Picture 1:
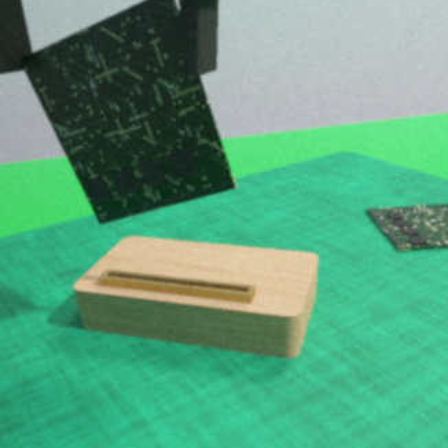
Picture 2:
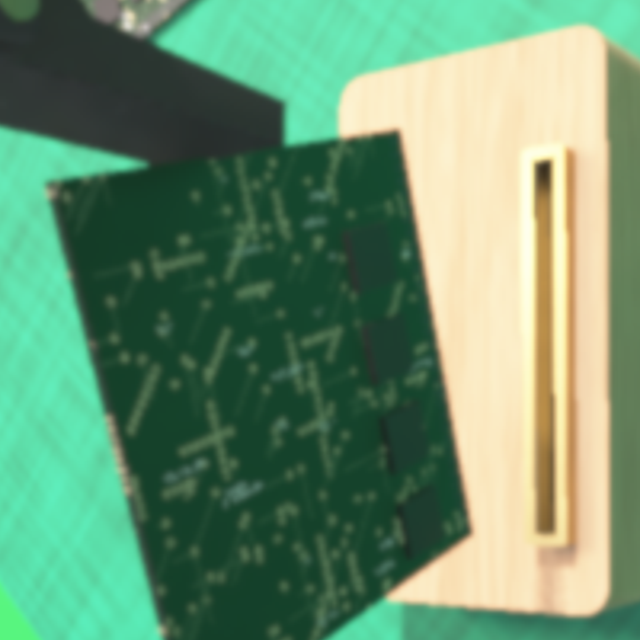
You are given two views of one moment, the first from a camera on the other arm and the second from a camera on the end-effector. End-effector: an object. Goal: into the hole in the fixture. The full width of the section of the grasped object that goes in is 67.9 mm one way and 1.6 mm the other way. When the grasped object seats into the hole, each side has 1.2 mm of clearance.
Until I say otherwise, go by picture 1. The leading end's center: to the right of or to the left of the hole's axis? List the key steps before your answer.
Leading end at (164, 207), hole at (175, 281)
Gap along the axis ≈ 34.9 mm
Pushed straight in, it lands at (172, 279)
Its miss has a component of 2.2 px to the left
Scale that way ≈ 2.15 px/mm
Offset = 2.2 / 2.15 = 1.0 mm
Answer: left
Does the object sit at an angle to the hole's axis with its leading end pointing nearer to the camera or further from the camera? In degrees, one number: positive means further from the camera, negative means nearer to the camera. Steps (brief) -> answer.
If it were straight, the object would be seen about 70° from end-on
It's seen about 78° from end-on
Its rear end leans 78 - 70 = 8° further from the camera, so its leading end points nearer to the camera
Answer: -8
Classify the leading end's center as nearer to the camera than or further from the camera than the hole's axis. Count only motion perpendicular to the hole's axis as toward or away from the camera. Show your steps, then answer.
Picture 1: leading end at (164, 207), hole at (175, 281)
Picture 2: leading end at (435, 340), hole at (544, 346)
Let g be the gap along the axis, d the offset away from picture 1's camera, and s the offset to the right in picture 1
s ≈ -1.0 mm
In picture 1 it looks 31.4 mm out along the axis: 0.88 g + 0.48 d = 31.4
In picture 2 it looks 1.7 mm across the axis (down is positive): 0.57 d - 0.82 s = 1.7
Solving: g = 34.8 mm, d = 1.5 mm
Answer: further
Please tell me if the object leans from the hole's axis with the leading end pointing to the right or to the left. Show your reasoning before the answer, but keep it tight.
Leading end at (164, 207)
50 mm back along its center line: (112, 81)
If it were straight, that would be at (148, 75)
The difference has a component of 37.6 px to the left
At about 2.72 px/mm, that's 37.6 / 2.72 = 13.8 mm
Its rear end leans asin(13.8 / 50) = 16° that way, so its leading end points to the right
Answer: right
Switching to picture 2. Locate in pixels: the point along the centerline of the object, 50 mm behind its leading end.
(229, 429)
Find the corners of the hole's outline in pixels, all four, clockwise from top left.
(533, 161), (552, 158), (554, 533), (536, 532)
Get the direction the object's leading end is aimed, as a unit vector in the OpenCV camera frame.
[0.53, -0.30, 0.80]
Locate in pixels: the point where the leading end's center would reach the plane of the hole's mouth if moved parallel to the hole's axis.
(540, 354)
